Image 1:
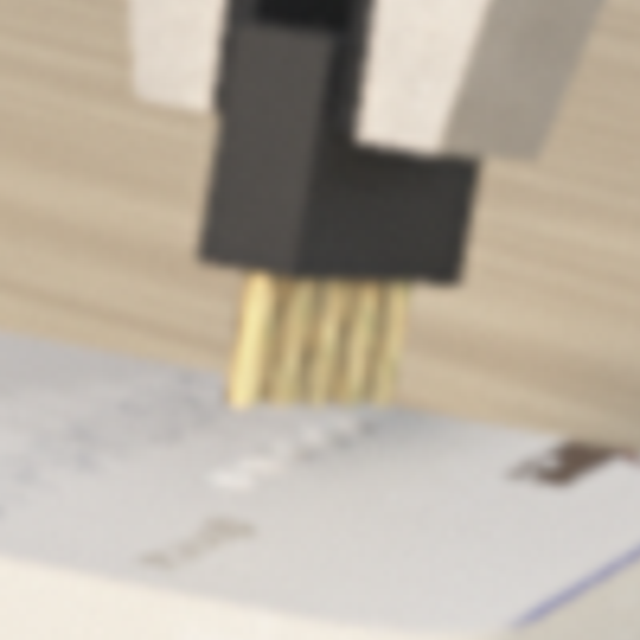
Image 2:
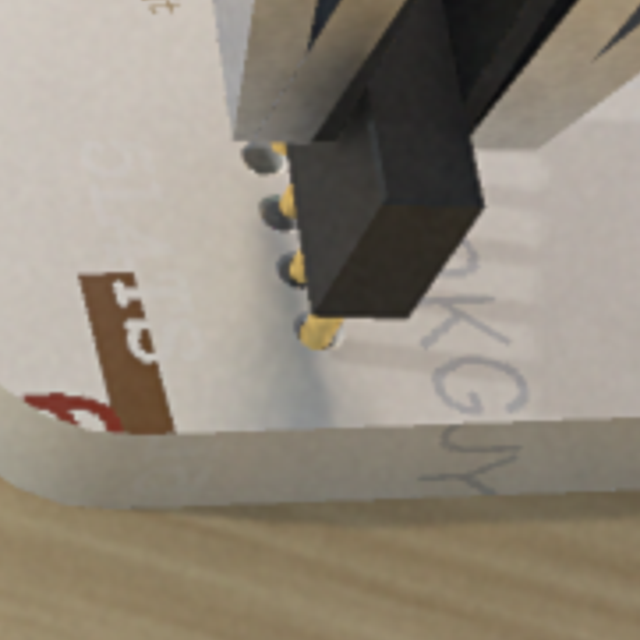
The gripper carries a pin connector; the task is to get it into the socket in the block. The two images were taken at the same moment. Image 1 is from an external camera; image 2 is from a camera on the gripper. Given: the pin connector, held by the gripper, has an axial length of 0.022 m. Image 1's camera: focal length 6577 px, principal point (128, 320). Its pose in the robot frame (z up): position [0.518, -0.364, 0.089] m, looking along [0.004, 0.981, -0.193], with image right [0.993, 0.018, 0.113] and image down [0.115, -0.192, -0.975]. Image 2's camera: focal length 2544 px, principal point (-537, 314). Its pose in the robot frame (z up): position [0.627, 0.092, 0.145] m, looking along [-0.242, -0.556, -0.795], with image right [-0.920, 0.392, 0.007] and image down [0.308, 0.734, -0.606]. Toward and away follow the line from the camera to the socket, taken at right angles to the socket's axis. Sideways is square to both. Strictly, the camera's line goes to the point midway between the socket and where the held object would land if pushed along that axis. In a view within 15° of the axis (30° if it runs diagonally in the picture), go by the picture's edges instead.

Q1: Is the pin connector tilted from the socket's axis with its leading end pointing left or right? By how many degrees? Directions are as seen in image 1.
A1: Left, 3°
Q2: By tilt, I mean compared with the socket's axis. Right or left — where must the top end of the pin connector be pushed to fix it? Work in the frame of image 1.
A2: It must be pushed to the left.
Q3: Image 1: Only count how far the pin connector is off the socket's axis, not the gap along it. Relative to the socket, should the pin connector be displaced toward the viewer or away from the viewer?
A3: Toward the viewer
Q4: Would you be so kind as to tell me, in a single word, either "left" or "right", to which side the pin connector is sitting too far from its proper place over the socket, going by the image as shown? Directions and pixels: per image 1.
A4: right
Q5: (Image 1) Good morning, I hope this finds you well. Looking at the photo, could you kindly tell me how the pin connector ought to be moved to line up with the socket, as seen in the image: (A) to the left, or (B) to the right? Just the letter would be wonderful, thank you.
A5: A
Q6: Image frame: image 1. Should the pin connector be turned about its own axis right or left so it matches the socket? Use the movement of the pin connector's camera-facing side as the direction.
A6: Right
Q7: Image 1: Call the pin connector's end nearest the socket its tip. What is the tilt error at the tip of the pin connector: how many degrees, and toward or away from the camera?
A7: 8° toward the camera
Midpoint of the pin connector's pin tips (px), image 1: (309, 404)
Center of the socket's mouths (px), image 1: (291, 452)
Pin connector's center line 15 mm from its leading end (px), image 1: (352, 151)
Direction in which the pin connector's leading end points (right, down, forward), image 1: [-0.16, 0.98, 0.06]
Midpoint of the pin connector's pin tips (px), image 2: (294, 206)
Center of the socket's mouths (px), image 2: (282, 213)
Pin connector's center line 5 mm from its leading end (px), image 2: (316, 166)
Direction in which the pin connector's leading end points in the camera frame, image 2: [-0.01, 0.49, 0.87]
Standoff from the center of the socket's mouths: 0.3 cm
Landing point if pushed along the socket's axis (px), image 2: (284, 231)
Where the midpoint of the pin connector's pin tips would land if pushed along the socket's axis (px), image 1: (304, 449)
